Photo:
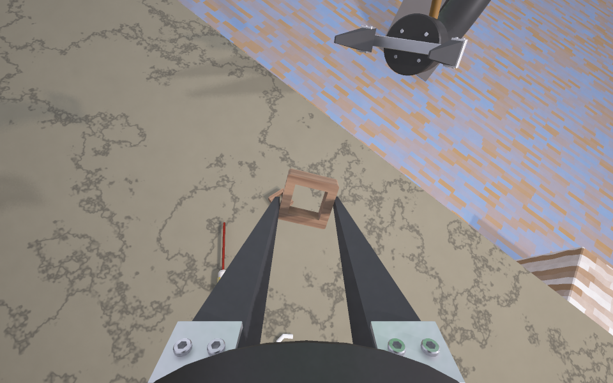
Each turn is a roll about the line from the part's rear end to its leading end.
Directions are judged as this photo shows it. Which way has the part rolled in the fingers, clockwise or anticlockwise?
Clockwise
